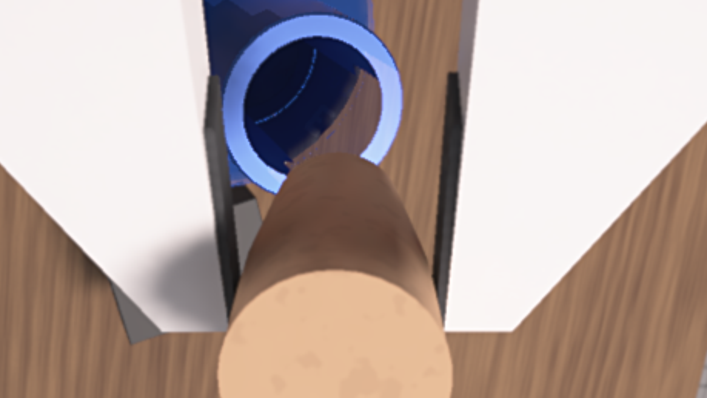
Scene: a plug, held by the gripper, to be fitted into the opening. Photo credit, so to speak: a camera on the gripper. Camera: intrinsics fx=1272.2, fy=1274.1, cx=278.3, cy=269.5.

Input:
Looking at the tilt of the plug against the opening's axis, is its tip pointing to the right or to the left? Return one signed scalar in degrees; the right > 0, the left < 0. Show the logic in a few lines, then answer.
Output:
Tip at [337, 213]
30 mm back along its center line: [335, 319]
If it were straight, that would be at [430, 309]
The difference has a component of 90.5 px to the left
At about 9.89 px/mm, that's 90.5 / 9.89 = 9.2 mm
Its back end leans asin(9.2 / 30) = 18° that way, so its tip points to the right
Final answer: 18
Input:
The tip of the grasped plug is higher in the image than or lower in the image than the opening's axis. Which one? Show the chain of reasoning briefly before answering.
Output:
Tip at [337, 213], opening at [313, 109]
Gap along the axis ≈ 27.4 mm
Pushed straight in, it lands at [277, 152]
Its miss has a component of 40.7 px toward the bottom of the picture
Scale that way ≈ 7.12 px/mm
Offset = 40.7 / 7.12 = 5.7 mm
Final answer: lower
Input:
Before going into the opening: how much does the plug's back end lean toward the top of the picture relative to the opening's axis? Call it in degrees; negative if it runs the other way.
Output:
-1
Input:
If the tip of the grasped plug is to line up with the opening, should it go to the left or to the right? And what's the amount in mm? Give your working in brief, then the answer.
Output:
Tip at [337, 213], opening at [313, 109]
Gap along the axis ≈ 27.4 mm
Pushed straight in, it lands at [277, 152]
Its miss has a component of 36.2 px to the left
Scale that way ≈ 7.05 px/mm
Offset = 36.2 / 7.05 = 5.1 mm
Final answer: 5.1 mm right
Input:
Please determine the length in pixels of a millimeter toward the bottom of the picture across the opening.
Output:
7.2
